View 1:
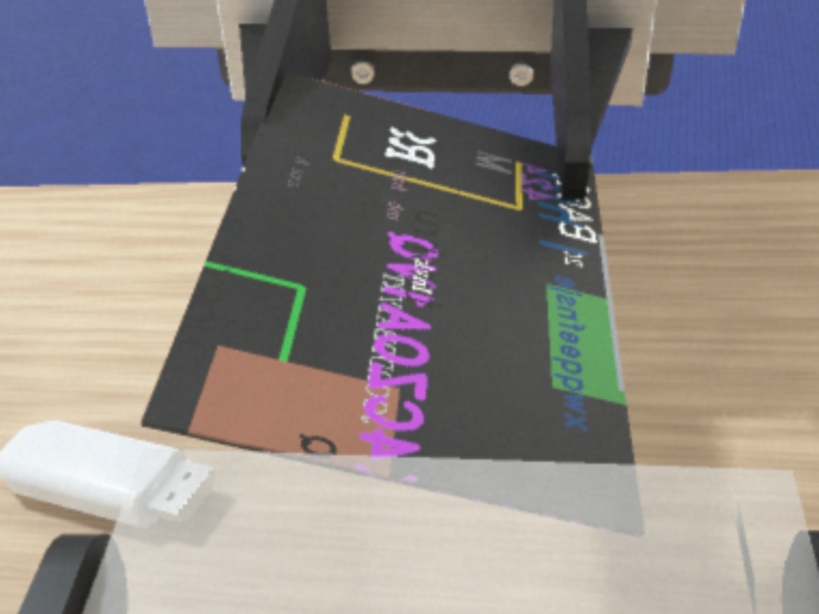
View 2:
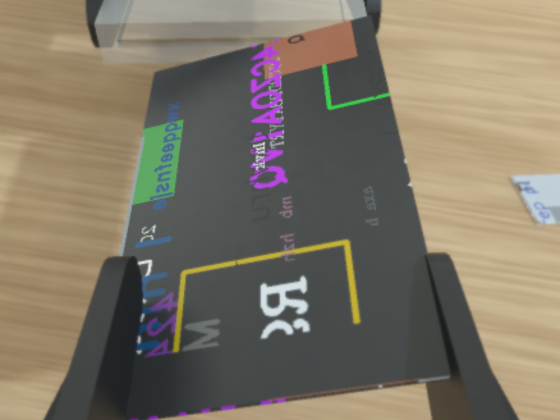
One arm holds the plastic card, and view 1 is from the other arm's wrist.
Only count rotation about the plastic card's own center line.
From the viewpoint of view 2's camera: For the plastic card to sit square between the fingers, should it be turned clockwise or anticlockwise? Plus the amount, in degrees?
16° clockwise
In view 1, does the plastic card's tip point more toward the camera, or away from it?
toward
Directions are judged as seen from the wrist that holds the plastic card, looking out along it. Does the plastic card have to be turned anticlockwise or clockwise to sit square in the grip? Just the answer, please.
clockwise
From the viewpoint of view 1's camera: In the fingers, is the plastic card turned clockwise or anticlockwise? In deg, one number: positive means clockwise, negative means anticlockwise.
16
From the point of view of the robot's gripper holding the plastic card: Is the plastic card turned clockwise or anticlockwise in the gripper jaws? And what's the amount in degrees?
16° anticlockwise
